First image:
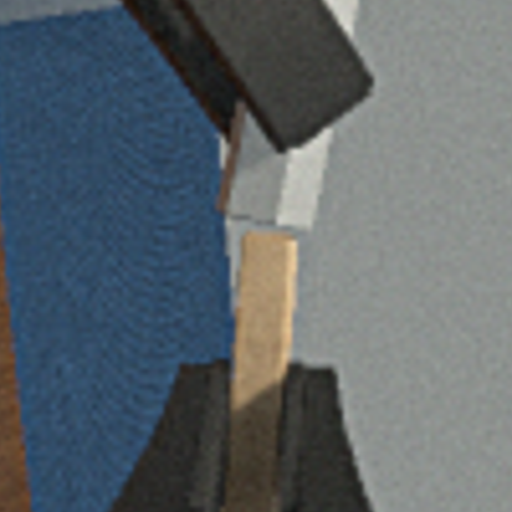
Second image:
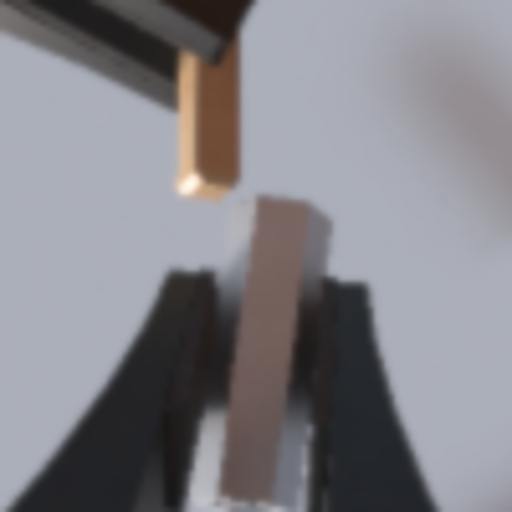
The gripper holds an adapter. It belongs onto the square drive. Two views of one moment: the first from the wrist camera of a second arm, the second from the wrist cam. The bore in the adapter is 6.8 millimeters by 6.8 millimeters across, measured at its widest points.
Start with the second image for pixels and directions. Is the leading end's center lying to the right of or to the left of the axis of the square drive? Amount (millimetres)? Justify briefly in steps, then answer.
Leading end at (281, 212), square drive at (209, 192)
Gap along the axis ≈ 2.1 mm
Pushed straight on, it lands at (281, 197)
Its miss has a component of 72.4 px right
Scale that way ≈ 7.85 px/mm
Offset = 72.4 / 7.85 = 9.2 mm
Final answer: right, 9.2 mm

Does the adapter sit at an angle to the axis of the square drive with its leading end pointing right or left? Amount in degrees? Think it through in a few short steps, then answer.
Leading end at (281, 212)
30 mm back along its center line: (251, 443)
If it were straight, that would be at (287, 440)
The difference has a component of 35.9 px left
At about 8.27 px/mm, that's 35.9 / 8.27 = 4.3 mm
Its back end leans asin(4.3 / 30) = 8° that way, so its leading end points right
Final answer: right, 8°

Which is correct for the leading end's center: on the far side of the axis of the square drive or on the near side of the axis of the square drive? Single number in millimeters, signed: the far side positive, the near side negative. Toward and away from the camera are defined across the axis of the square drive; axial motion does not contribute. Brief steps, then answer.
The second image: leading end at (281, 212), square drive at (209, 192)
The first image: leading end at (262, 221), square drive at (270, 233)
Let g be the gap along the axis, d the offset away from the second image's camera, and s the offset to the right in the second image
s ≈ 9.2 mm
In the second image it looks 2.5 mm out along the axis: 0.9 g + 0.43 d - 0.01 s = 2.5
In the first image it looks -1.1 mm across the axis (right is positive): 0.95 d - 0.3 s = -1.1
Solving: g = 2.0 mm, d = 1.7 mm
Final answer: +1.7

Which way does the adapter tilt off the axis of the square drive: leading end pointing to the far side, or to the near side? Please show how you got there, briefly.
If it were straight, the adapter would be seen about 66° from end-on
It's seen about 70° from end-on
Its back end leans 70 - 66 = 4° to the far side, so its leading end points to the near side
Final answer: near side
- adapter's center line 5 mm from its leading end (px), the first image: (270, 184)
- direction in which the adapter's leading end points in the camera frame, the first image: [-0.20, 0.97, 0.17]
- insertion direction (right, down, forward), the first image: [-0.07, 1.00, 0.07]
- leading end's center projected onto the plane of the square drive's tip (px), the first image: (261, 237)

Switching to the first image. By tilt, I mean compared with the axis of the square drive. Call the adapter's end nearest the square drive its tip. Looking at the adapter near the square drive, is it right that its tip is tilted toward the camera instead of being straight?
No
